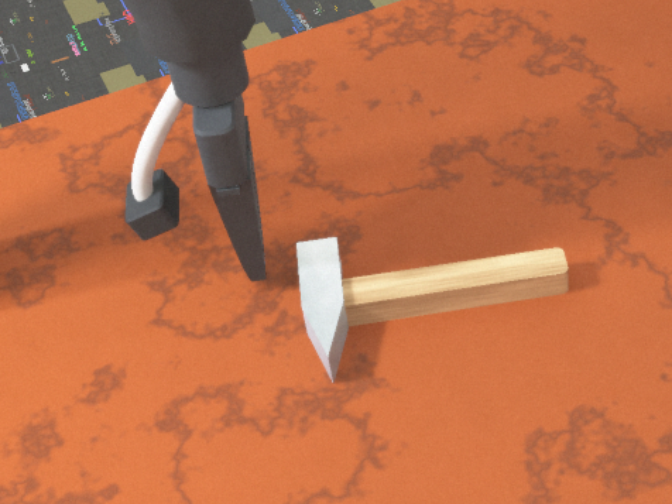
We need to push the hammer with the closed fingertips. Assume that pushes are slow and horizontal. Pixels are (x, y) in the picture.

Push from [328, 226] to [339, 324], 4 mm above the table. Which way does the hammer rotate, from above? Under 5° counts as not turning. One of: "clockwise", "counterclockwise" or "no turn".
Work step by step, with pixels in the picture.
In the picture, it goes mostly down.
The center of mass is at [335, 297]. Projected to the push's height, it's at [336, 306].
The push's line passes through the center of mass.
Pushing down, through the center of mass, slides it with almost no turn.
Answer: no turn
